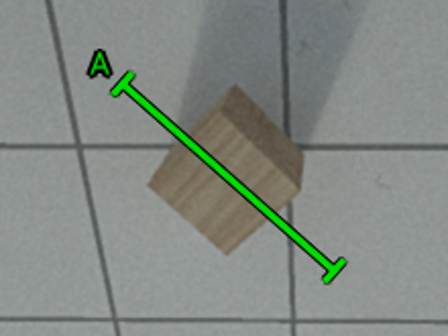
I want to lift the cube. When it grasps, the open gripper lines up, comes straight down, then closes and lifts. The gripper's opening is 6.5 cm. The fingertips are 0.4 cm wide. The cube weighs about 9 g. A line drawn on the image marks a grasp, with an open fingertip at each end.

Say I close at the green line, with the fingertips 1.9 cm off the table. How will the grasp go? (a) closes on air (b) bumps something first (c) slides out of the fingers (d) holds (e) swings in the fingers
d
